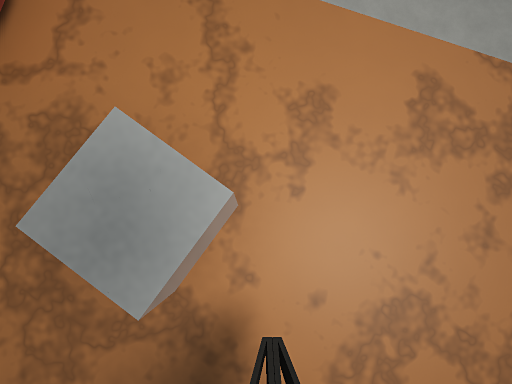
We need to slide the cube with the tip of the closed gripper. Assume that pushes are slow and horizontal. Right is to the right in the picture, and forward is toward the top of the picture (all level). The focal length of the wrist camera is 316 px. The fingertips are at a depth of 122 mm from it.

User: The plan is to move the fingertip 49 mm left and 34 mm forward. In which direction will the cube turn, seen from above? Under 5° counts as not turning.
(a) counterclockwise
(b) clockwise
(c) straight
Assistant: b

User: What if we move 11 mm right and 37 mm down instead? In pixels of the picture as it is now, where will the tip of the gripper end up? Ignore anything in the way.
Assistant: (288, 317)

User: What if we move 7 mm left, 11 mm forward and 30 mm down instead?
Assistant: (252, 297)

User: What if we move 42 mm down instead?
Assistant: (265, 315)
